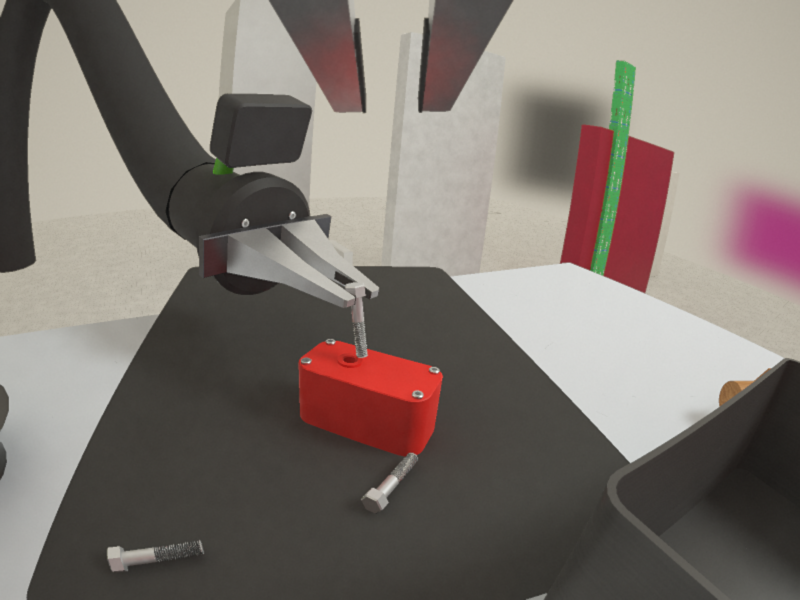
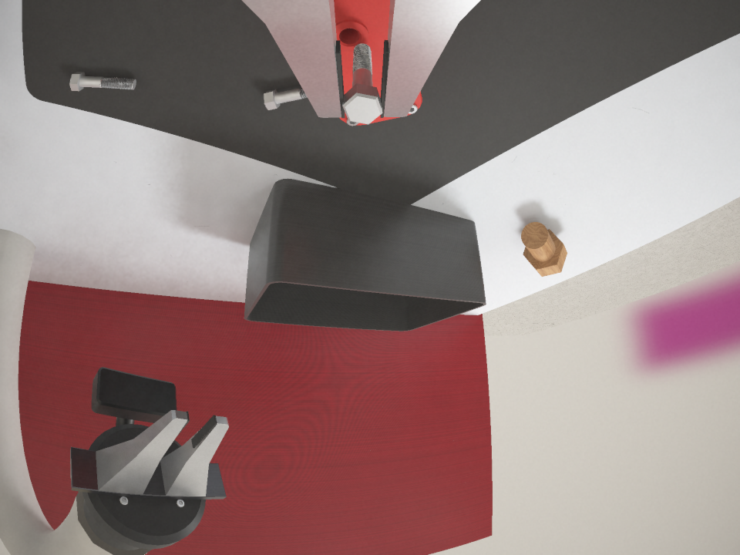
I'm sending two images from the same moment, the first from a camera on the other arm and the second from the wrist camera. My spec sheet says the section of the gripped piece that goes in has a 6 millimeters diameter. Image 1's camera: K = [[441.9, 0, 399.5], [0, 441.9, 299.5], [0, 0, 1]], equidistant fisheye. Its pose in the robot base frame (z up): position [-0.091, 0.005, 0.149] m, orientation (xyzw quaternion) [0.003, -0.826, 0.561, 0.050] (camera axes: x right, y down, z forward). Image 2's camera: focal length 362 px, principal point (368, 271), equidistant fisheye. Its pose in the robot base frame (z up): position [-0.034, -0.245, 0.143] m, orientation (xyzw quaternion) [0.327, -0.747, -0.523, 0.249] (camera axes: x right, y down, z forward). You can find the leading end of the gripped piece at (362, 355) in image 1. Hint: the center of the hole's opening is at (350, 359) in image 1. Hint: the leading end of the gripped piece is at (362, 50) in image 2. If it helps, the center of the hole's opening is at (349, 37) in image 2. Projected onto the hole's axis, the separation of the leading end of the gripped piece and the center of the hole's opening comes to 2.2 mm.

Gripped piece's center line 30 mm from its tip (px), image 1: (356, 299)
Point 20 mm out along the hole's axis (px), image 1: (351, 324)
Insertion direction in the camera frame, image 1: [-0.09, 0.93, 0.37]
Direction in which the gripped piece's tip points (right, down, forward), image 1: [0.07, 0.96, 0.26]
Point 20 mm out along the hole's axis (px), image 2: (349, 72)
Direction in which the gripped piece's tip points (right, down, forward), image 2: [-0.02, -0.87, 0.50]
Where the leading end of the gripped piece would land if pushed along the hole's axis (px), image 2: (362, 47)
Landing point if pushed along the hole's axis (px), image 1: (361, 359)

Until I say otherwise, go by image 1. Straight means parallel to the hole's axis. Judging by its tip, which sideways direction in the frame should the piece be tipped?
Left

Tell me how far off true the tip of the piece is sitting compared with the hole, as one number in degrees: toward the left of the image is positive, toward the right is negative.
-8°

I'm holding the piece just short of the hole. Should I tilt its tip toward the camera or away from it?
Away from the camera.

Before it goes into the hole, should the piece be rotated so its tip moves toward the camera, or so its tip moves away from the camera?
It should be rotated so its tip moves away from the camera.

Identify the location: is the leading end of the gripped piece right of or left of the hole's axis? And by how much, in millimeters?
Right, 6.1 mm

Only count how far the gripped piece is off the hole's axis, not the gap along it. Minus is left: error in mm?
6.1 mm

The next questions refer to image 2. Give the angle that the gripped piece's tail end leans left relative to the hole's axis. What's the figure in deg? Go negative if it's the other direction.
1
